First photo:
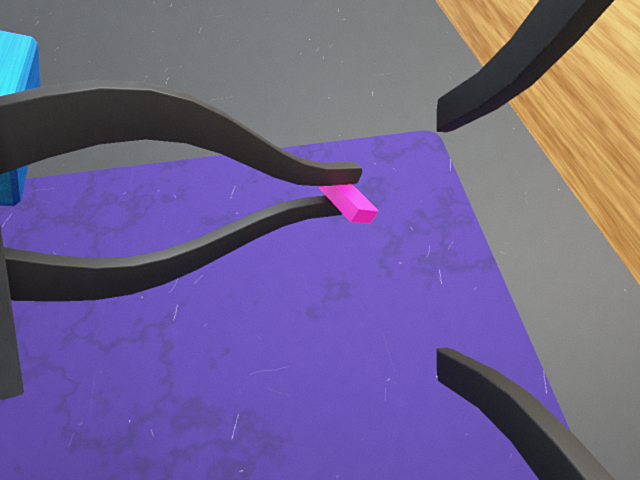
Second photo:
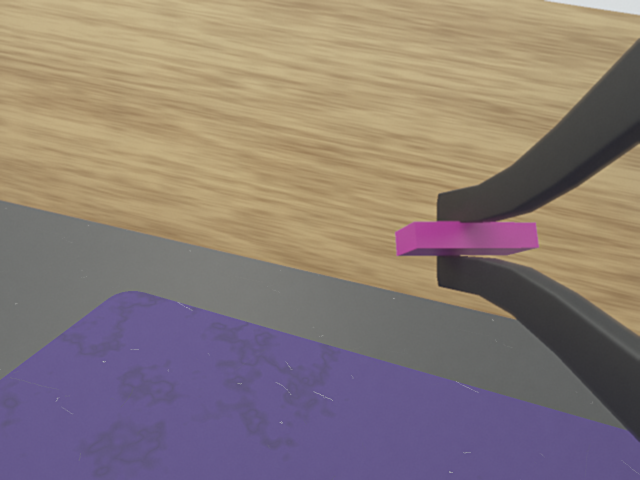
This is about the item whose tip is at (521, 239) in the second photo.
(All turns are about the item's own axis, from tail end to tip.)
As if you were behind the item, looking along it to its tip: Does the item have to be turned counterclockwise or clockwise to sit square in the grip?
clockwise
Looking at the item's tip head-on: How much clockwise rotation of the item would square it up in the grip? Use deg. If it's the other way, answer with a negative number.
-11
